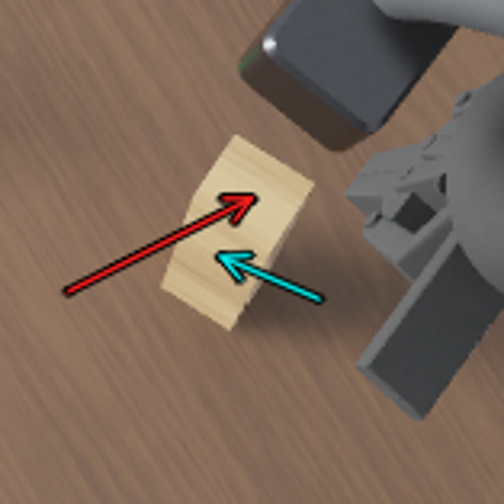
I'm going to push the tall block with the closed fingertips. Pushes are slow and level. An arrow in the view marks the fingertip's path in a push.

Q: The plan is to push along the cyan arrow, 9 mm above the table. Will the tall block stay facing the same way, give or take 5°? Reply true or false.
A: false
